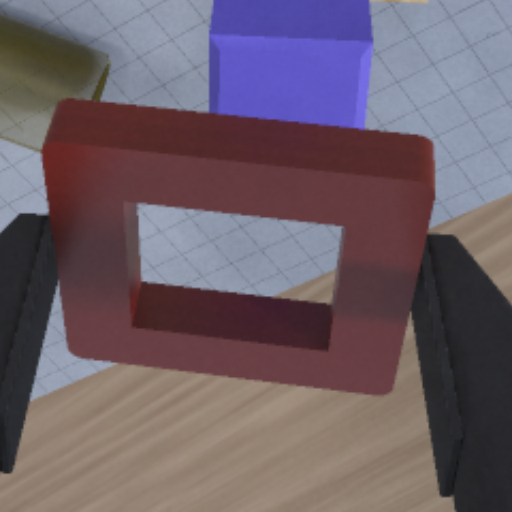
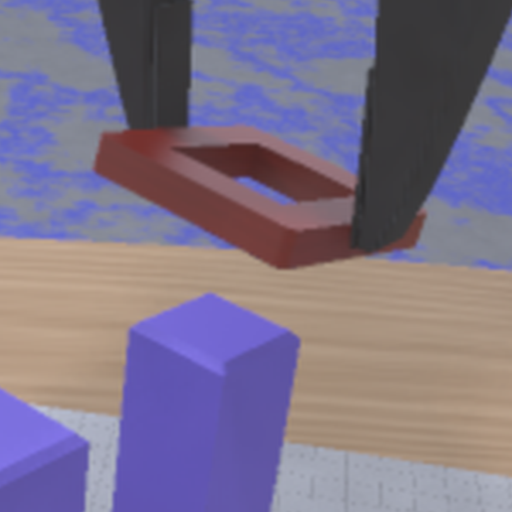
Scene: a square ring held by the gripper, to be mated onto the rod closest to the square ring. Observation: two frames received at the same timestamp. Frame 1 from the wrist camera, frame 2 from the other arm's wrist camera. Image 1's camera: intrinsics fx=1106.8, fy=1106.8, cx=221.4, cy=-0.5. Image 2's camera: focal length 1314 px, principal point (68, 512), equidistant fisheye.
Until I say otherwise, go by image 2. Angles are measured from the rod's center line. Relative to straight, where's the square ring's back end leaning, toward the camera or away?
It's leaning away from the camera.
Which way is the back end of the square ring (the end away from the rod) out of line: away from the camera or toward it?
Away from the camera
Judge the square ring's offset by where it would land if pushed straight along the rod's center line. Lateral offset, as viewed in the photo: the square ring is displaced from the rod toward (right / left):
Right
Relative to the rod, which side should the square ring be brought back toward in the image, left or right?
Left
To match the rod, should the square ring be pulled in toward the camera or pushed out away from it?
Pushed out
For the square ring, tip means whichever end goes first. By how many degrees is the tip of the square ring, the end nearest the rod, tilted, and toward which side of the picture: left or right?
8° to the left
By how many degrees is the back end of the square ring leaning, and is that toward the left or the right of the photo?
8°, toward the right.
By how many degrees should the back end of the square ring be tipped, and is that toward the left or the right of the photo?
8°, toward the left.
